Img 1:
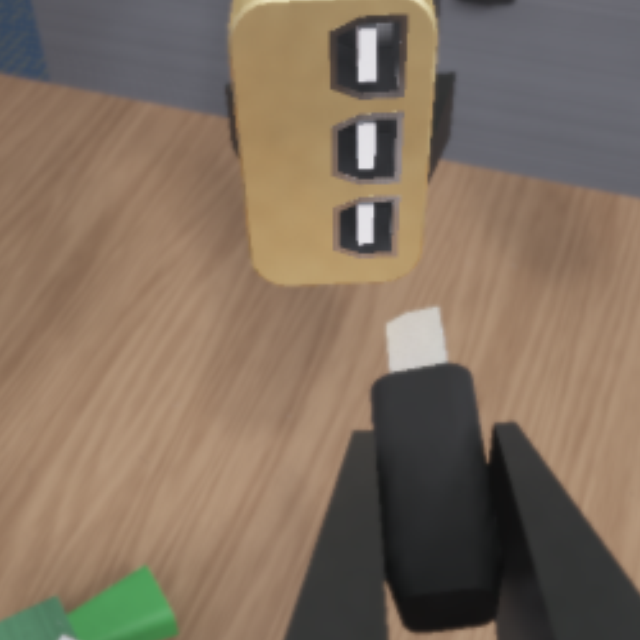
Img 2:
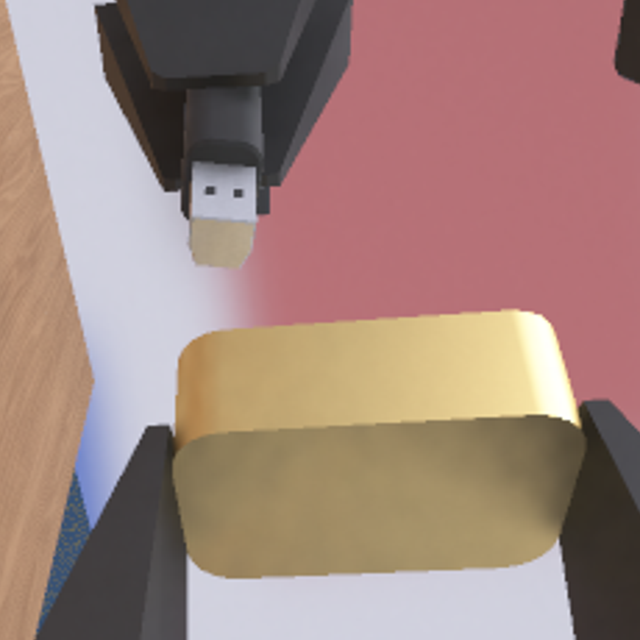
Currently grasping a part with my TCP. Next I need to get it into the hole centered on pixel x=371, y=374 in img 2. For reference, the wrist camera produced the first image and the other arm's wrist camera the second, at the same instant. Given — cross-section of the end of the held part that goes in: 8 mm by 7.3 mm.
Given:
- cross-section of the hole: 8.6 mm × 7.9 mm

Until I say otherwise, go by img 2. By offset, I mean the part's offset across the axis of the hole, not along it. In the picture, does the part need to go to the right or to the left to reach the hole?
It needs to go to the right.
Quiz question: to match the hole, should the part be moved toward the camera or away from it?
Away from it
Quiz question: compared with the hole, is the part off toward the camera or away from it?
Toward it
